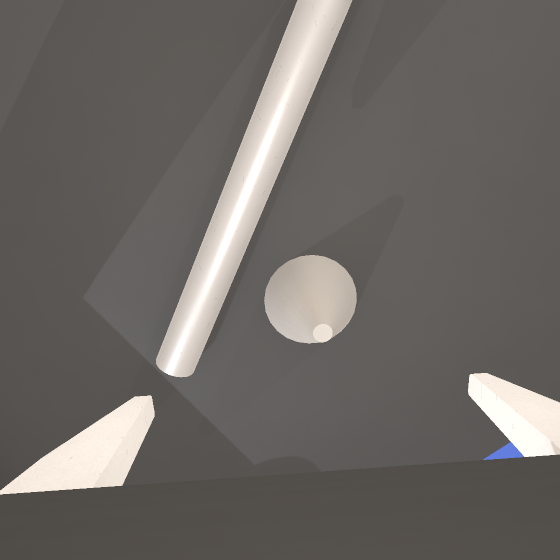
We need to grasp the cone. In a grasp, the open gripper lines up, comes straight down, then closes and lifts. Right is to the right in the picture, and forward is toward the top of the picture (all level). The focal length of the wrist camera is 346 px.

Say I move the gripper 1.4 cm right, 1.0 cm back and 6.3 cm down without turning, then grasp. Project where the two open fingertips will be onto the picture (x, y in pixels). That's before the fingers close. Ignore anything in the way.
(221, 347) and (424, 334)

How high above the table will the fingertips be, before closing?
2.9 cm

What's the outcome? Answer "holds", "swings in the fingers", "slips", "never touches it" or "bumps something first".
slips

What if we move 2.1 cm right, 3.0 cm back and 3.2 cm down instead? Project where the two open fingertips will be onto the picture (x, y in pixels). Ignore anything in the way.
(231, 419) and (466, 403)

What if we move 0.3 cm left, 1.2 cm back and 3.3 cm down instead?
(172, 383) and (415, 367)
